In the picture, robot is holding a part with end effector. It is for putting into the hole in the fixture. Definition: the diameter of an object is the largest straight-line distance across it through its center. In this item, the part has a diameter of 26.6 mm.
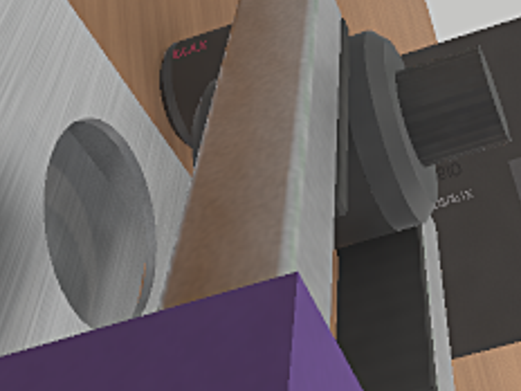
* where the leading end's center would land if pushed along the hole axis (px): (107, 211)
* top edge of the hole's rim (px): (87, 117)
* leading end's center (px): (228, 174)
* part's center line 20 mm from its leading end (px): (359, 134)
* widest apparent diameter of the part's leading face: 165 px
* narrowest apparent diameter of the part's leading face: 60 px
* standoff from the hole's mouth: 19 mm
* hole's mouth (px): (105, 220)
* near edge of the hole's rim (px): (46, 239)
